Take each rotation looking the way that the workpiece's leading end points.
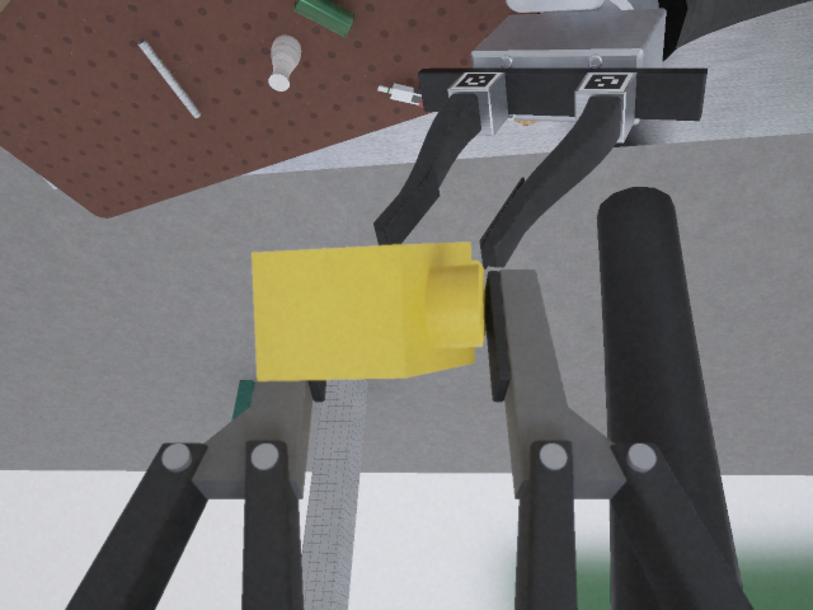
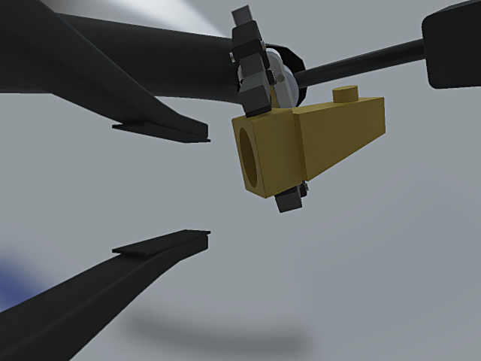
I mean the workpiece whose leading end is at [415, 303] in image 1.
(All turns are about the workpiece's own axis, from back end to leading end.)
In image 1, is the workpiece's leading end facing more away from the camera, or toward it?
away
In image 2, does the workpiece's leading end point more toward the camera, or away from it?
toward
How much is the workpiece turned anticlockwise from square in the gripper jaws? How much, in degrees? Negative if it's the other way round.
2
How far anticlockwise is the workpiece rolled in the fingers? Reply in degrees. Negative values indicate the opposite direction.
2
